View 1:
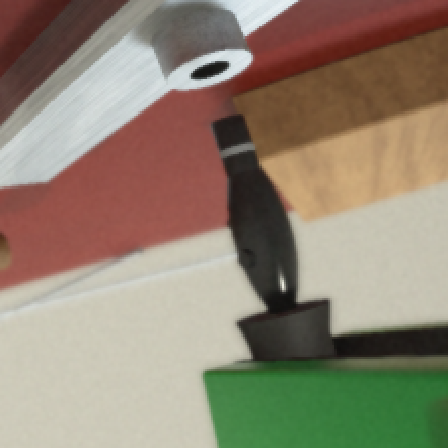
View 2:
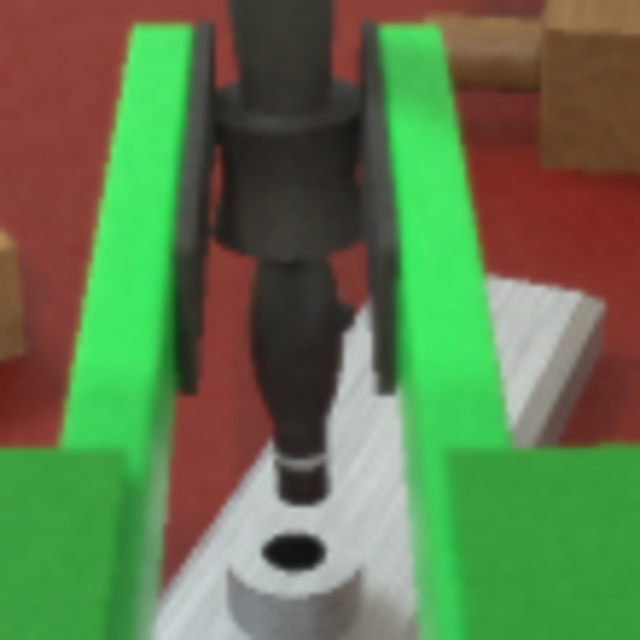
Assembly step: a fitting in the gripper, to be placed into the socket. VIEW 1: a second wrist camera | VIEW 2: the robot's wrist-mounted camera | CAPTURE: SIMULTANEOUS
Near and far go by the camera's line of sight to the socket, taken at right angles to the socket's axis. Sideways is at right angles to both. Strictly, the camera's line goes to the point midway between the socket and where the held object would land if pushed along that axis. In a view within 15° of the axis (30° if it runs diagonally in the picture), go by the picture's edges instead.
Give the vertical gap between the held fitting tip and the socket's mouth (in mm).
6.5 mm

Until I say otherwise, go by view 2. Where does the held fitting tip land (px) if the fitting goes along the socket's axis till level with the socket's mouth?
(304, 559)

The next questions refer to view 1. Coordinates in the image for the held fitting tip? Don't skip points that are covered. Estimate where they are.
(226, 119)

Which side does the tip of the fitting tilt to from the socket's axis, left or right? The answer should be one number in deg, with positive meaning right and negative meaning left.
2

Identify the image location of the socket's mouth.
(209, 70)

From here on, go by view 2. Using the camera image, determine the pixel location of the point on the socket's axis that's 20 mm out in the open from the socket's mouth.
(290, 340)

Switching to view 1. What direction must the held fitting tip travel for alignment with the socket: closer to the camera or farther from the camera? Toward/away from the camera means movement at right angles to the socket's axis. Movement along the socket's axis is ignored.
farther

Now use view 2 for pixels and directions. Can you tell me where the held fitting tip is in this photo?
(303, 493)

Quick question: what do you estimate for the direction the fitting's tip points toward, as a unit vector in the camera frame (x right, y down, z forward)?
[0.04, 0.96, 0.26]

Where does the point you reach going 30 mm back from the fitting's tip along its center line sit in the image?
(286, 126)

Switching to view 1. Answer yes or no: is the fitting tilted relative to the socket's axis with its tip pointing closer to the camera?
yes

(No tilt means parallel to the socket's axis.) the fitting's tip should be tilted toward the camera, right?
no

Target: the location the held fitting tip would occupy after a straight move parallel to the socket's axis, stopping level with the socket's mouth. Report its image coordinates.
(206, 67)

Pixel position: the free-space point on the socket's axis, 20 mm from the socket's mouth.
(268, 233)

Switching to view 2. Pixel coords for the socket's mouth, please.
(294, 551)

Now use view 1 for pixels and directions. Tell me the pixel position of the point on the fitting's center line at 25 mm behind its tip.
(288, 334)
